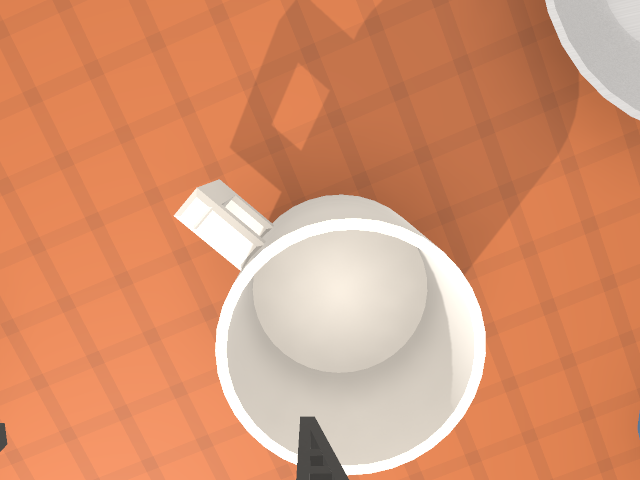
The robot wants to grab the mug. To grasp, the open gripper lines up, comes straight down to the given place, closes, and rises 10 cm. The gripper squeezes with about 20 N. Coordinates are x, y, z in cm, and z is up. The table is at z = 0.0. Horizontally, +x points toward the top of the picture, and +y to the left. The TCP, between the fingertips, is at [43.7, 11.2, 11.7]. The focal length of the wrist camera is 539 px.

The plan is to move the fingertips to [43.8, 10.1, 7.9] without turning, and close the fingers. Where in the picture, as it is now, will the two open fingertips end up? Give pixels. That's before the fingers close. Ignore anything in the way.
[111, 363] and [337, 359]

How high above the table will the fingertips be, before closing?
7.9 cm

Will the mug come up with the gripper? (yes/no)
no

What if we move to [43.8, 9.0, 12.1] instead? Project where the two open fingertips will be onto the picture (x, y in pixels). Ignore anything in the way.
[91, 435] and [394, 429]

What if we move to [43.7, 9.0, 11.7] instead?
[100, 433] and [394, 426]

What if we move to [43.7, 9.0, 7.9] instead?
[148, 367] and [375, 362]
